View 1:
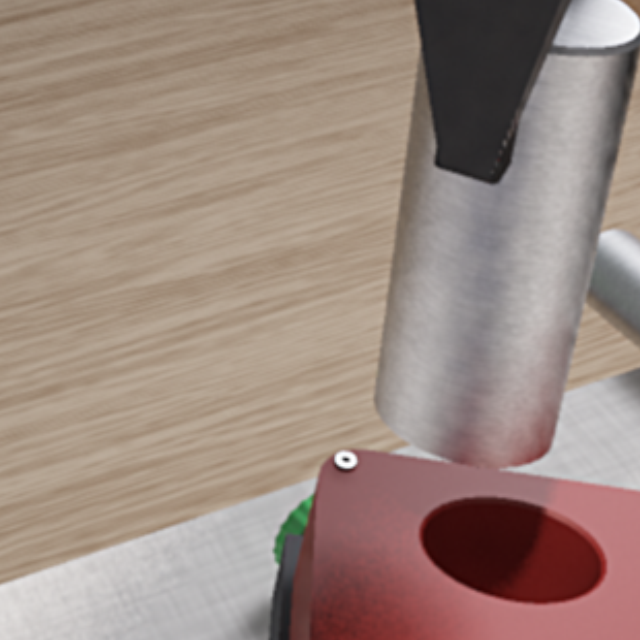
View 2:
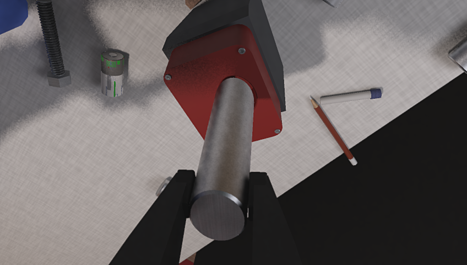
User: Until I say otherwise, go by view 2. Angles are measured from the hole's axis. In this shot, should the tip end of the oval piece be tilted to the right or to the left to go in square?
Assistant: It should be tilted to the left.

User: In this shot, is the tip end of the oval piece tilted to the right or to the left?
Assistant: It's tilted to the right.

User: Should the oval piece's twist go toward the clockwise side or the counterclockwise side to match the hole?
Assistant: counterclockwise

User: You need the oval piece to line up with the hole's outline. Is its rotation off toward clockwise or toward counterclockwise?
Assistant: It's off toward clockwise.

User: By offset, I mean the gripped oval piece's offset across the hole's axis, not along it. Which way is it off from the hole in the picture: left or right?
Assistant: Left

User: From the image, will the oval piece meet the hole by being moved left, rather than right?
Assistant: No

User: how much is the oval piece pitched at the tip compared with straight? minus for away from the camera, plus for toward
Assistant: -5°

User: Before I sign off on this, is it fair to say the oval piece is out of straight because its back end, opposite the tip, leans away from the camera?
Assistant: No

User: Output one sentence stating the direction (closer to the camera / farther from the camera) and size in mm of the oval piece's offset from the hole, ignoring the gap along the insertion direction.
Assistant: The oval piece is 16.7 mm closer to the camera.

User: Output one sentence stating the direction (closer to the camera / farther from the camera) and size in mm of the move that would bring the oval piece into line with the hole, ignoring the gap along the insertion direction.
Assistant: Move it 16.7 mm farther from the camera.
